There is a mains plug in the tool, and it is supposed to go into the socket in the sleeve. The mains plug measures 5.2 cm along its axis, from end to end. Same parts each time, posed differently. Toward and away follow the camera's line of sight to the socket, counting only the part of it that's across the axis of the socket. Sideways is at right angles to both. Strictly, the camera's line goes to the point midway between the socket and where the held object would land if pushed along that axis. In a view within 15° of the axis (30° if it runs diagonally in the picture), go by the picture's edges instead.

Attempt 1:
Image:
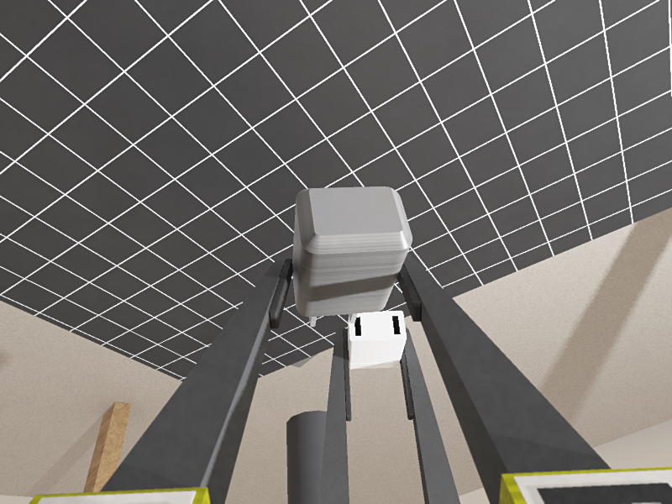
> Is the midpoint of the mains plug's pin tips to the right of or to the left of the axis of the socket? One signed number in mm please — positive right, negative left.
-15

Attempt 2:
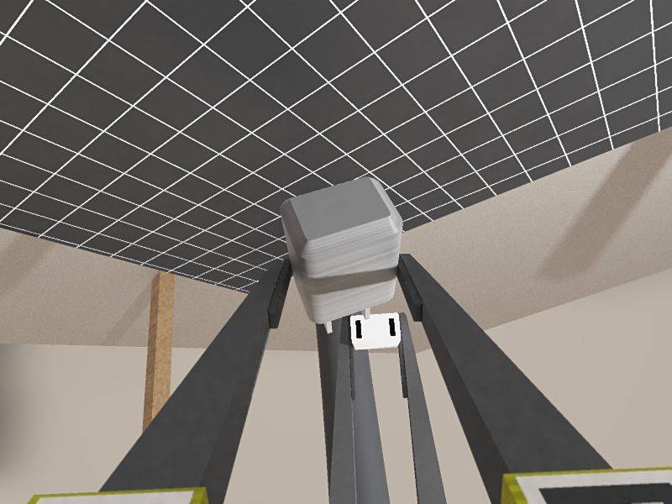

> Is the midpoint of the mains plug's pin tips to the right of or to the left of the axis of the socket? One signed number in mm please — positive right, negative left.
-10

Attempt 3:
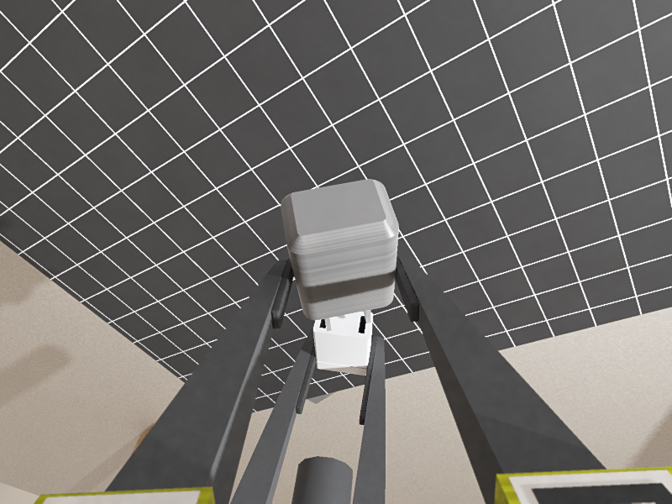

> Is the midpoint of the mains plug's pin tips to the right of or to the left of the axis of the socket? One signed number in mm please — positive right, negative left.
+1

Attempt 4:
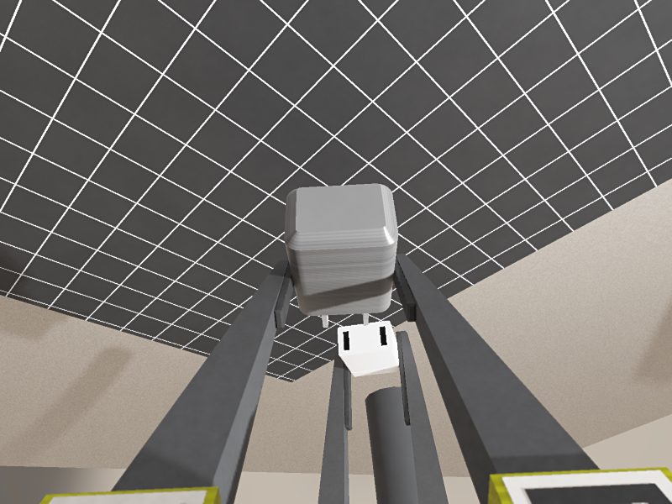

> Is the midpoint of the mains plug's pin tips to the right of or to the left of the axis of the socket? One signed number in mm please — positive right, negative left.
-3

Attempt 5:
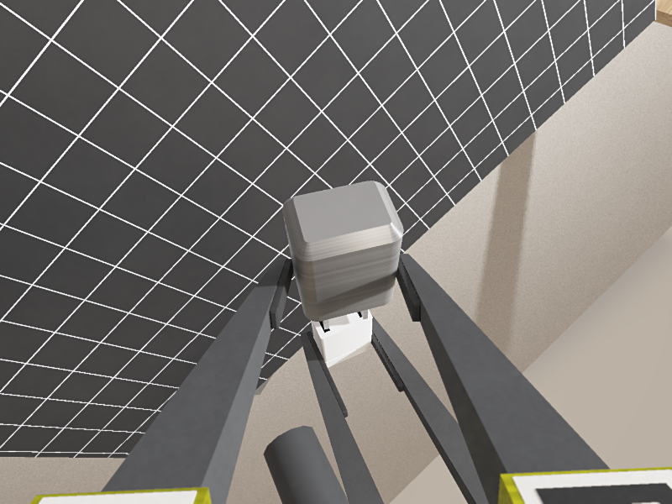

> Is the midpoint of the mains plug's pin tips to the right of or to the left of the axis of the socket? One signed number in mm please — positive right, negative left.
+1

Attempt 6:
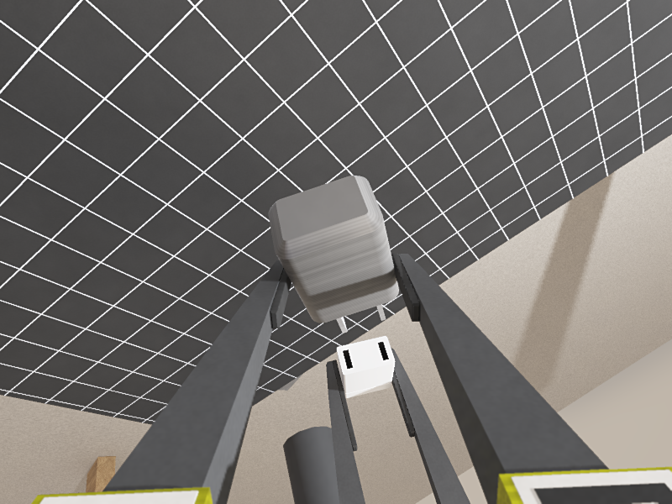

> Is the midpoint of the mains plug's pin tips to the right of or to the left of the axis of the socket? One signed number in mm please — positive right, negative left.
-1

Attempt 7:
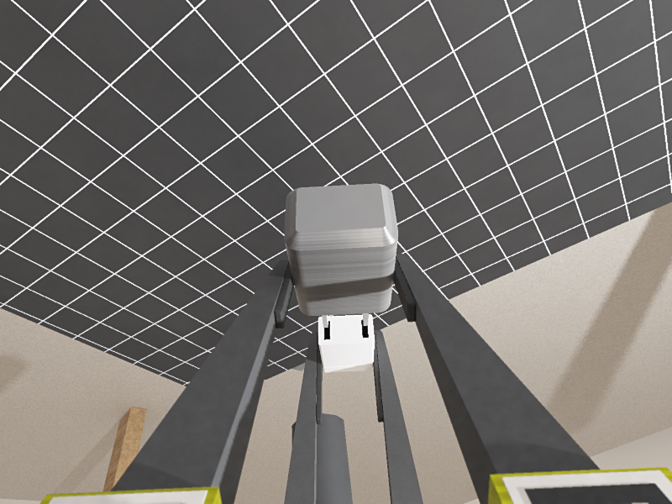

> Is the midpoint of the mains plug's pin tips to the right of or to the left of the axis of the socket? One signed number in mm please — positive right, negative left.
0

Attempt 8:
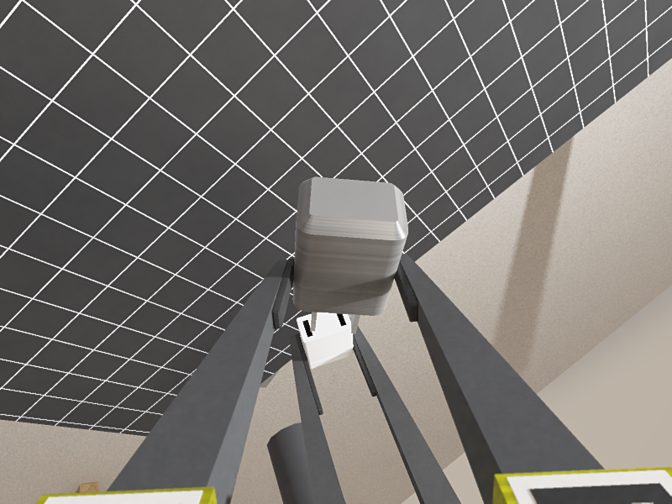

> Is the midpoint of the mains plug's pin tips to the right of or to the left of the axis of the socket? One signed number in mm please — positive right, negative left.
+3
